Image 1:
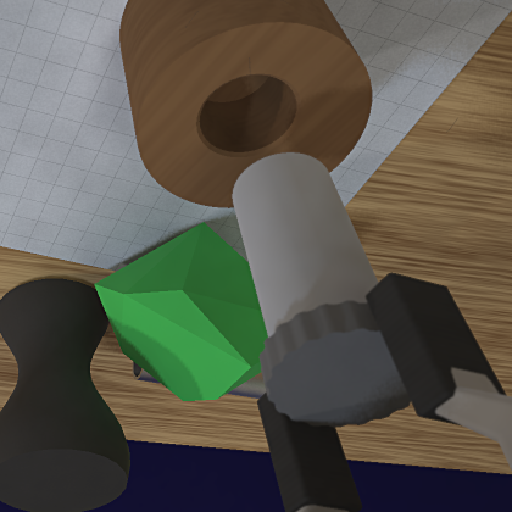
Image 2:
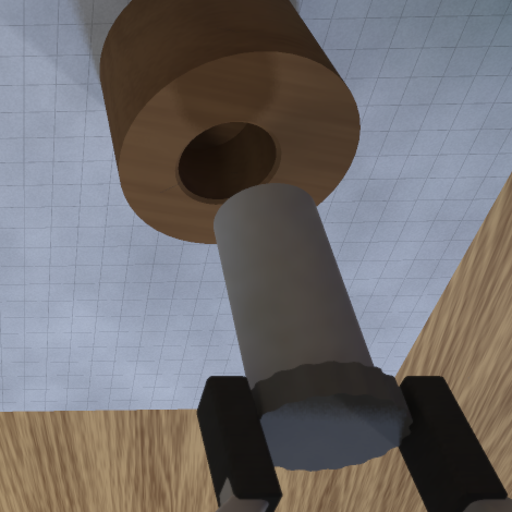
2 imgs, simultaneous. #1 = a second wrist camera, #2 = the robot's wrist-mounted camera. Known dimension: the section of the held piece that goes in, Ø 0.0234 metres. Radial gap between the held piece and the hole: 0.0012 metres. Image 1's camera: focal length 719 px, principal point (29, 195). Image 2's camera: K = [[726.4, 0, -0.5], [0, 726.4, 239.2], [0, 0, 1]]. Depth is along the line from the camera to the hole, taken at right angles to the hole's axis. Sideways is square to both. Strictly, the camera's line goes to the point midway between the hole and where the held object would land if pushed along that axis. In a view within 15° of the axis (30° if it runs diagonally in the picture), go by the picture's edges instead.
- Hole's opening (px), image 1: (248, 117)
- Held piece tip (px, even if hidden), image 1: (280, 189)
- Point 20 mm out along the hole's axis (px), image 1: (266, 165)
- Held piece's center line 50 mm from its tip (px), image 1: (337, 351)
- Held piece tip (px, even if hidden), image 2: (263, 216)
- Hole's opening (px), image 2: (227, 164)
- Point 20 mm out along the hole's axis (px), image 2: (246, 213)
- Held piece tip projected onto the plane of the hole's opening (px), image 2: (237, 153)
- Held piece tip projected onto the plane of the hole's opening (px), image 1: (256, 126)
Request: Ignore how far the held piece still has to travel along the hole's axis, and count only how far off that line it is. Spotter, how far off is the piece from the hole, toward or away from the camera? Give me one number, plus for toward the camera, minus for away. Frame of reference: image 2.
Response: +2.2 mm
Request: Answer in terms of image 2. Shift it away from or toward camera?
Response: Away
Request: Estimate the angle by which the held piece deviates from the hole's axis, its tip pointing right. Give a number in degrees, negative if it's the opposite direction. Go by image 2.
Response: 4
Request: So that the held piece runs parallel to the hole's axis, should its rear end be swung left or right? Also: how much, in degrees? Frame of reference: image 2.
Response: Right, 4°
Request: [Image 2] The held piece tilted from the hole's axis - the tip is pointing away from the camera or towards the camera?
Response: Towards
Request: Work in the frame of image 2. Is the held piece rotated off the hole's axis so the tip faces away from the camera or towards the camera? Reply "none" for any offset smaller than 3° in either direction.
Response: none
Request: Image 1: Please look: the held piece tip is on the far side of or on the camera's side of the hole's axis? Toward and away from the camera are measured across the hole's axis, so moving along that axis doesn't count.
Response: Far side
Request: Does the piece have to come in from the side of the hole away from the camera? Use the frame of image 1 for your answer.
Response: Yes
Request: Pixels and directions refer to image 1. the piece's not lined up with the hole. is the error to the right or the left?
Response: to the right
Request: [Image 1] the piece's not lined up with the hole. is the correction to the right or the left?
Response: to the left
